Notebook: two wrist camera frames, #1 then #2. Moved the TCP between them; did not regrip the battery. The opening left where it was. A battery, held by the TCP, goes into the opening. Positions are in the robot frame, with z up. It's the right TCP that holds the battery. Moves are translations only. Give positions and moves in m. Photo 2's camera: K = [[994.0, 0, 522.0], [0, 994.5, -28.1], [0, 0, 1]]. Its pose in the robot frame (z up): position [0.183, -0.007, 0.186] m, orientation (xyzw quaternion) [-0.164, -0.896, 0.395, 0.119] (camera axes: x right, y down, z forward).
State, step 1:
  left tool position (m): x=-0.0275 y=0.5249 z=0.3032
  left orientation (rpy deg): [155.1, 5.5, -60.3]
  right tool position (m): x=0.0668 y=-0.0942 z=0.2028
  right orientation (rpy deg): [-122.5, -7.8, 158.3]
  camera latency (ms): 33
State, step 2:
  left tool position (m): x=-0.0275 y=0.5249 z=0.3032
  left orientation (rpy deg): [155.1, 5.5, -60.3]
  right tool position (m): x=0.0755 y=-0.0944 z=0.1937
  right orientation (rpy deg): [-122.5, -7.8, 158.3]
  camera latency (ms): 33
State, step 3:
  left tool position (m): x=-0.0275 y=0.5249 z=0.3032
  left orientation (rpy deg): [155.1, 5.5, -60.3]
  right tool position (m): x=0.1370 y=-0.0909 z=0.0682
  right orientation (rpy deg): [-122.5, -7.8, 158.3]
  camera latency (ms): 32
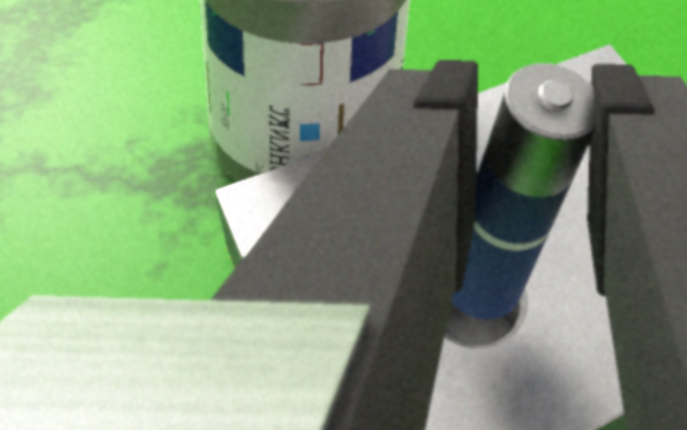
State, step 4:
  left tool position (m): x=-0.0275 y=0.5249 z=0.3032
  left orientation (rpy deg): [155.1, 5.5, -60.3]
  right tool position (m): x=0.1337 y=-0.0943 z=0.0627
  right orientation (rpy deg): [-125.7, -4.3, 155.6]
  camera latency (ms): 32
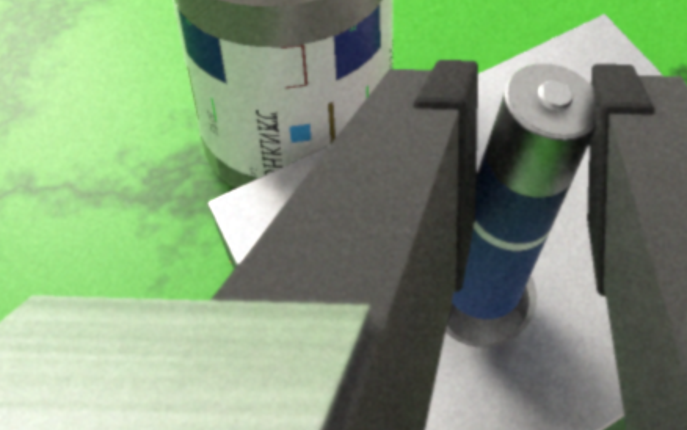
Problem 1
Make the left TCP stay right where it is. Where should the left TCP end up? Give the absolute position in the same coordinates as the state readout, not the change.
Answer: x=-0.0275 y=0.5249 z=0.3032

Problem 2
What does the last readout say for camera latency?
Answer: 32 ms

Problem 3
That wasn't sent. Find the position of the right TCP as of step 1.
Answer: x=0.0668 y=-0.0942 z=0.2028
